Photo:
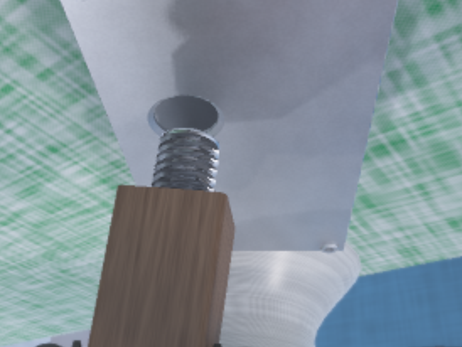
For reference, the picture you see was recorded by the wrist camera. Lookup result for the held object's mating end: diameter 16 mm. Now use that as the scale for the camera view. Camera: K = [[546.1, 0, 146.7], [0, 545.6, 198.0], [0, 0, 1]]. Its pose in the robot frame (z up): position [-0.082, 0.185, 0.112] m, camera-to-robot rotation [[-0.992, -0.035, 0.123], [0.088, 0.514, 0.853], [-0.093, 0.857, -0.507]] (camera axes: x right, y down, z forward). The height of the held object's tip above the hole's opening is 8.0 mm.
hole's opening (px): (185, 120)
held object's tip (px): (190, 141)
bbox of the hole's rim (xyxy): [153, 98, 218, 140]
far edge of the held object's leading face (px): (189, 154)
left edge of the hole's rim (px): (153, 118)
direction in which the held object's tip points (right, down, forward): [0.17, -0.92, 0.35]
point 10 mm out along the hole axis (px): (183, 151)
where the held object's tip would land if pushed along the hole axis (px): (191, 117)
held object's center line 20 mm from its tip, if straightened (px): (185, 210)
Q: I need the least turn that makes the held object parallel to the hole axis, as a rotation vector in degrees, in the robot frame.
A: [9, -5, 0]
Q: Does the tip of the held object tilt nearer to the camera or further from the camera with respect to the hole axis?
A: nearer
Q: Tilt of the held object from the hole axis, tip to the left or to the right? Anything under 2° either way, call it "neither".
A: right
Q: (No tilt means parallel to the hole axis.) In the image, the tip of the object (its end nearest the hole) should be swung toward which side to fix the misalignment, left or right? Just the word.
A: left
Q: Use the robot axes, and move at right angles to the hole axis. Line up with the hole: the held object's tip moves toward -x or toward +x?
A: +x
